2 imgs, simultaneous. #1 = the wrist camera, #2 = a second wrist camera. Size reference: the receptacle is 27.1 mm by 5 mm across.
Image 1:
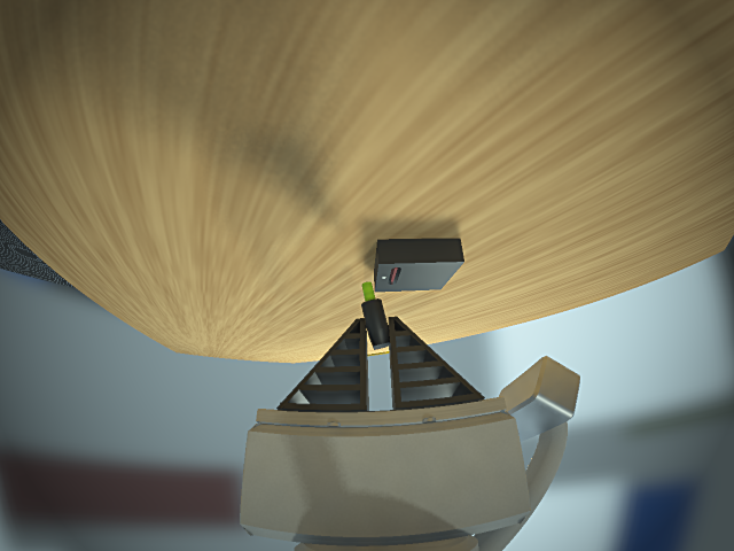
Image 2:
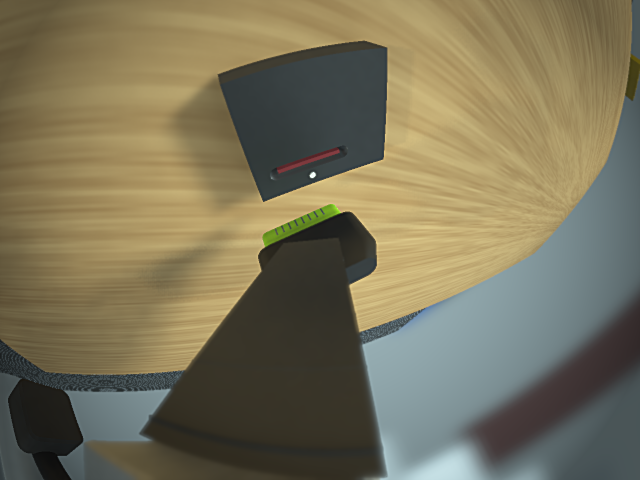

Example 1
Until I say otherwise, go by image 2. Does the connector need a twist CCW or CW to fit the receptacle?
It needs a 3° twist CW.
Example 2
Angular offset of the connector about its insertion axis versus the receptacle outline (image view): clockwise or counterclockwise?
counterclockwise
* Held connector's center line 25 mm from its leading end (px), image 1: (379, 340)
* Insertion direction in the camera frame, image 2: [-0.38, -0.71, 0.59]
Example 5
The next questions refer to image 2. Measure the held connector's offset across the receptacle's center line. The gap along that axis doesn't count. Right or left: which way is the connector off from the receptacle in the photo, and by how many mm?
Left, 12.6 mm
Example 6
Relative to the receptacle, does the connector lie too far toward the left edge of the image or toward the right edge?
It lies too far toward the left edge.
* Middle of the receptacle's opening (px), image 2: (310, 162)
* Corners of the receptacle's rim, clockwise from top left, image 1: (391, 267), (402, 267), (396, 284), (387, 284)
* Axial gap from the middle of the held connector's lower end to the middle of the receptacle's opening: 9.7 mm
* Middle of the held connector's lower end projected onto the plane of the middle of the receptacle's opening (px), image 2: (290, 203)
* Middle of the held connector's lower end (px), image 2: (299, 222)
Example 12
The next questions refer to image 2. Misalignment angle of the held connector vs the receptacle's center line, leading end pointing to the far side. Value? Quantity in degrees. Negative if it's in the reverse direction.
11
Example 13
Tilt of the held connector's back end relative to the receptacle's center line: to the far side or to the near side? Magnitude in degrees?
Near side, 11°
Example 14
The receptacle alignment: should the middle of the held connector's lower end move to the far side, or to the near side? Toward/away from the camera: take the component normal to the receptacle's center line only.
Near side
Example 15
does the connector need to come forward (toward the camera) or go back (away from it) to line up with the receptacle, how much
forward, 12.2 mm
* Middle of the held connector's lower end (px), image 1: (367, 290)
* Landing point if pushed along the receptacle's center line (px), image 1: (366, 271)
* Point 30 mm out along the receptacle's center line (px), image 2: (354, 228)
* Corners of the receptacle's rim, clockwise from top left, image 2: (269, 170), (347, 144), (347, 156), (273, 182)
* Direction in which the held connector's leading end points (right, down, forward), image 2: [-0.35, -0.59, 0.73]
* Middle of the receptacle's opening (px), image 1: (394, 276)
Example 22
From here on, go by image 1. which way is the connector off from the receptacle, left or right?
left
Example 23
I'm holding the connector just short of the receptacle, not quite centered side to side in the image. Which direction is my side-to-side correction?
Rightward.
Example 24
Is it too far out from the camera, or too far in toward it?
Too far in toward the camera, 10.9 mm.
